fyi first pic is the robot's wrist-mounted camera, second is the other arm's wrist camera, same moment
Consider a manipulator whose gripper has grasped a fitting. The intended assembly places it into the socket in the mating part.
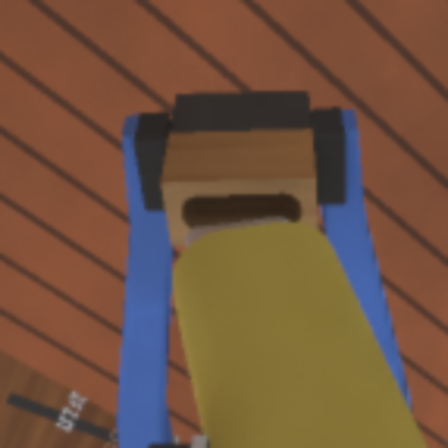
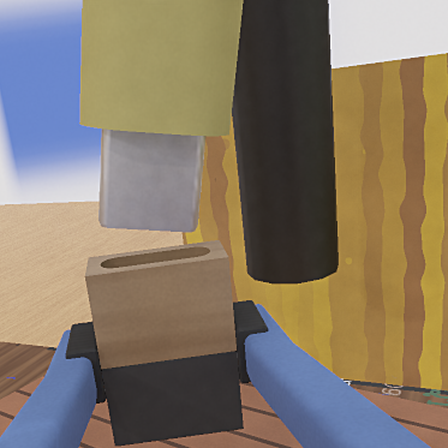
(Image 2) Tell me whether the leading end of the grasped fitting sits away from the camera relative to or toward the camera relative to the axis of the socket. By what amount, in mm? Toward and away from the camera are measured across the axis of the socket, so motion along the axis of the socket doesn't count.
0.5 mm toward

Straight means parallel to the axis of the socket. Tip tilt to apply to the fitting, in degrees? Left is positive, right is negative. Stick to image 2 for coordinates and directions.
-11°

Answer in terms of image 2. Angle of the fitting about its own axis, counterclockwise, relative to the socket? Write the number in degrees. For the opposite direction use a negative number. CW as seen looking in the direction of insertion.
0

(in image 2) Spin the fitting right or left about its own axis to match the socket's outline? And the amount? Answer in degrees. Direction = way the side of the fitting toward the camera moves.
0°
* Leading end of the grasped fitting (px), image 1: (237, 232)
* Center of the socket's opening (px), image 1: (241, 212)
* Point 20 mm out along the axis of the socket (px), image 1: (239, 266)
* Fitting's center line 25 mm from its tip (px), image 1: (261, 303)
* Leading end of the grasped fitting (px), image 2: (148, 227)
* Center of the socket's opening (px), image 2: (155, 257)
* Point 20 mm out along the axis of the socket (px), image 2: (143, 166)
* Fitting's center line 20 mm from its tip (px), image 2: (154, 132)
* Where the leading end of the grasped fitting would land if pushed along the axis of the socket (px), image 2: (152, 258)
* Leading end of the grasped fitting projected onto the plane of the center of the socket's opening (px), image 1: (238, 215)

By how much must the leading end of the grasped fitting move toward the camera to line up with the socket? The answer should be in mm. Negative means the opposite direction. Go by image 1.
0.6

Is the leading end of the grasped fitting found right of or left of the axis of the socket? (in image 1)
Left

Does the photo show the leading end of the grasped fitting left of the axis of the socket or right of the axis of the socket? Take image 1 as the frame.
Left
